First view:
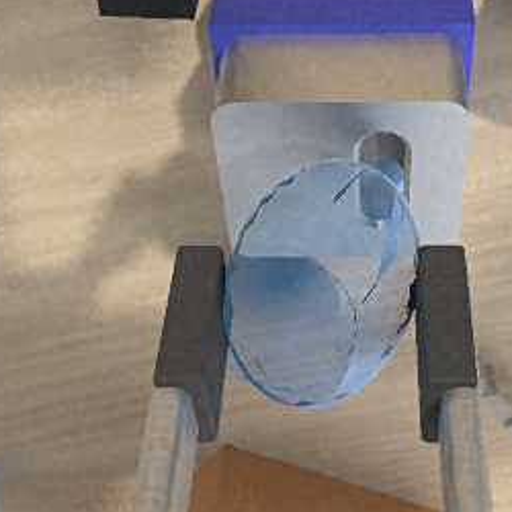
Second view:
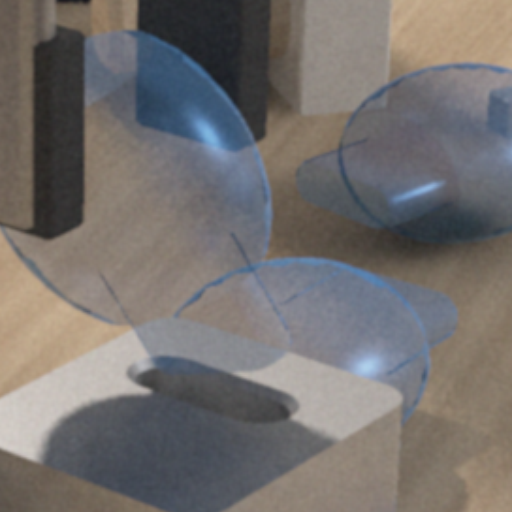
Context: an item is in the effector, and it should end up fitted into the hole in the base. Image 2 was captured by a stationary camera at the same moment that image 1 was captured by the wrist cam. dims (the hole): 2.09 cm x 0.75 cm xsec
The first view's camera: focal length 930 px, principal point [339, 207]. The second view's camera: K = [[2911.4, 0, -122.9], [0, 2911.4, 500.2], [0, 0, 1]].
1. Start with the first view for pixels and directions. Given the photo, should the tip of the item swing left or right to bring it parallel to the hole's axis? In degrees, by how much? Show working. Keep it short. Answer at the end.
Tip at [382, 210]
30 mm back along its center line: [314, 294]
If it were straight, that would be at [385, 360]
The difference has a component of 69.1 px left
At about 7.05 px/mm, that's 69.1 / 7.05 = 9.8 mm
Its back end leans asin(9.8 / 30) = 19° that way, so its tip points right
=> 19° left
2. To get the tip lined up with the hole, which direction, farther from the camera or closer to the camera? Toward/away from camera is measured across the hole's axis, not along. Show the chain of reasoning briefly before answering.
The first view: tip at [382, 210], hole at [381, 182]
The second view: tip at [225, 355], hole at [211, 388]
Let g be the gap along the axis, d the offset away from the first view's camera, and s the offset to the right in the first view
s ≈ 0.0 mm
In the first view it looks 4.6 mm out along the axis: 0.7 g + 0.71 d = 4.6
In the second view it looks 3.9 mm out along the axis: 0.9 g - 0.25 d + 0.36 s = 3.9
Solving: g = 4.8 mm, d = 1.7 mm
=> Closer
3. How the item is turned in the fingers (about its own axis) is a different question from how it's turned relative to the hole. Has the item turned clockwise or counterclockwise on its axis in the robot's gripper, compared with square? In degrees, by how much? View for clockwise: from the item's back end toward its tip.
4° clockwise
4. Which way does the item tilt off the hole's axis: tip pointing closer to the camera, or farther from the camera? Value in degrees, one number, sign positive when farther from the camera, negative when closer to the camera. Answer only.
22
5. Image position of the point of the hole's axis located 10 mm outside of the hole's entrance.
[382, 225]
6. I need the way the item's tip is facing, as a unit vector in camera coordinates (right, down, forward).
[0.36, -0.39, 0.85]
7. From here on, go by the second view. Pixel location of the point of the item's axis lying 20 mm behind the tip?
[144, 219]
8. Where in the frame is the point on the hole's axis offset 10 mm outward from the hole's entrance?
[213, 311]
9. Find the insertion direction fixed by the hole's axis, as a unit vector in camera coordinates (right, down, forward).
[0.03, 0.88, 0.47]
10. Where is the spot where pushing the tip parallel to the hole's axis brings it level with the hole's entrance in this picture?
[224, 392]
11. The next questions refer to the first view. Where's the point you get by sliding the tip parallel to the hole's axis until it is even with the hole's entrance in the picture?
[382, 189]
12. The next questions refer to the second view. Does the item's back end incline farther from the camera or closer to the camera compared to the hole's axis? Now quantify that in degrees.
4° closer
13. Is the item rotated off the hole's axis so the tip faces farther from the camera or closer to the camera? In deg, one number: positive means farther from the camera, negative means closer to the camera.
4
